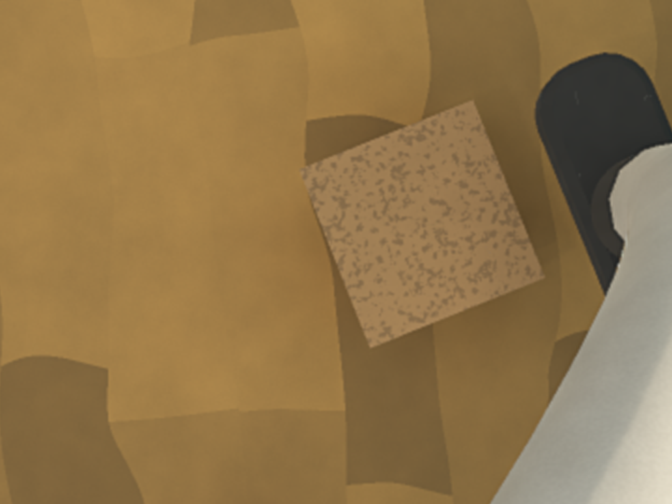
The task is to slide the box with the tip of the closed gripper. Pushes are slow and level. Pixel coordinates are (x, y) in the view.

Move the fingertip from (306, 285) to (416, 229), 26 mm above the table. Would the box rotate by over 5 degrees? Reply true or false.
false
